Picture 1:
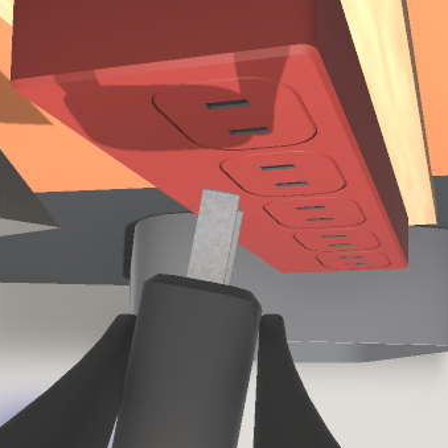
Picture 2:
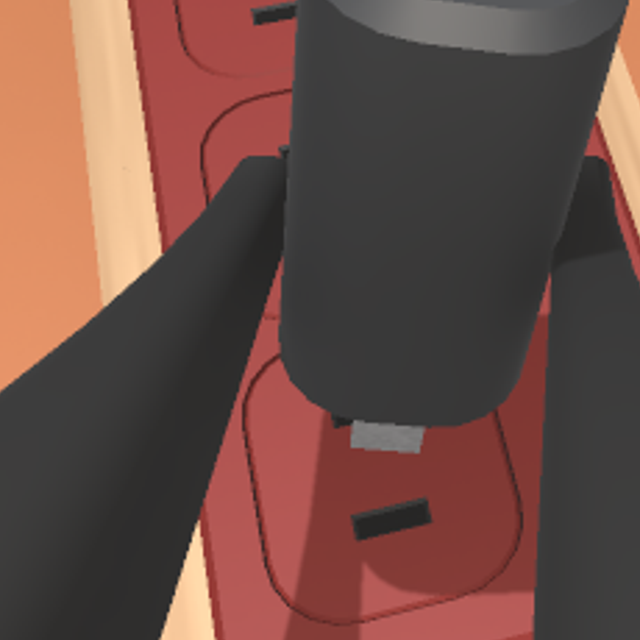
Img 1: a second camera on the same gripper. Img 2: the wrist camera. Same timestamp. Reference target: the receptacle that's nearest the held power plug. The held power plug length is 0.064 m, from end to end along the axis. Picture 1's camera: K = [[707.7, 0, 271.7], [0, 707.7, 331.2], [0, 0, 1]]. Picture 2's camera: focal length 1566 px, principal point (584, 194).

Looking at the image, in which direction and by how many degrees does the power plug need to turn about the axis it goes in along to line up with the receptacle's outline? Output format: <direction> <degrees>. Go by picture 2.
counterclockwise 15
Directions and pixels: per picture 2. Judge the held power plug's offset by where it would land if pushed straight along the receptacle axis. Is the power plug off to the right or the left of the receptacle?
It's off to the right.
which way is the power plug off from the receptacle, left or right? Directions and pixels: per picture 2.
right
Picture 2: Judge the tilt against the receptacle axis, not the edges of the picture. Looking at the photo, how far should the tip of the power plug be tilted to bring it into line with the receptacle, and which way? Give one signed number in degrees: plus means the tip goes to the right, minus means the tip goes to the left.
10°
